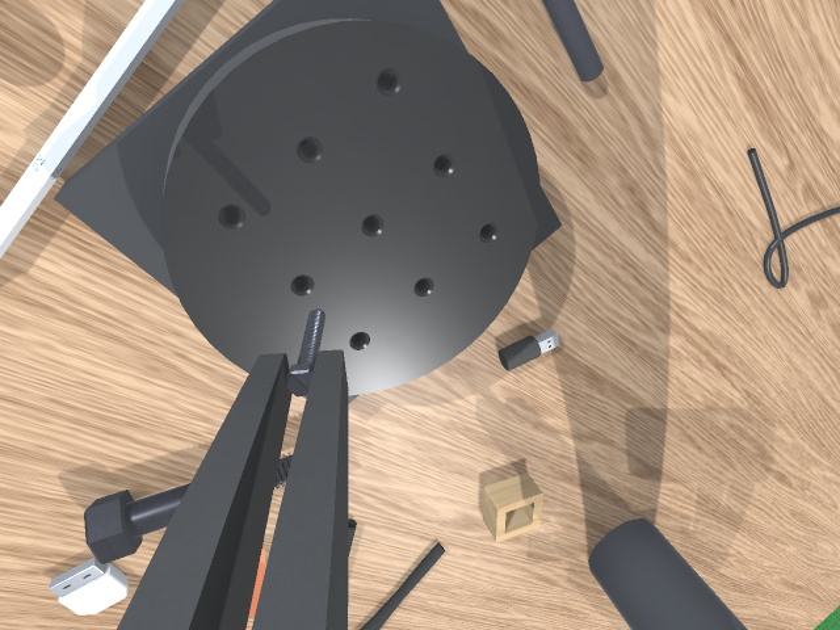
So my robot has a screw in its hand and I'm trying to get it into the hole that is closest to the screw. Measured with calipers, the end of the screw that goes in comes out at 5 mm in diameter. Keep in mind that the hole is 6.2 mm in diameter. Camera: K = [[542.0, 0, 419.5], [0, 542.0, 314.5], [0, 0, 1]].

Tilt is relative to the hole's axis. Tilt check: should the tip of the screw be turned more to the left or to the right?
left
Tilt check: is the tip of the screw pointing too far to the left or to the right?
right
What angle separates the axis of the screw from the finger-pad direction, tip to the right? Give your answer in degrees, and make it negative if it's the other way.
0
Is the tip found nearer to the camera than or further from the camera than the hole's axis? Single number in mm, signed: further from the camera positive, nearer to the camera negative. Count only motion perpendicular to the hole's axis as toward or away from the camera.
-2.8
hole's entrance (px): [302, 285]
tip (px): [317, 315]
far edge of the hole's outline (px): [305, 292]
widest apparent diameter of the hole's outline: 18 px
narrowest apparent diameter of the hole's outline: 16 px
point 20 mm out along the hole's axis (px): [313, 312]
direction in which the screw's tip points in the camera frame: [-0.05, -0.51, 0.86]
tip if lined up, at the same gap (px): [318, 323]
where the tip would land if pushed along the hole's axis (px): [301, 277]
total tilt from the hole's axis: 18°
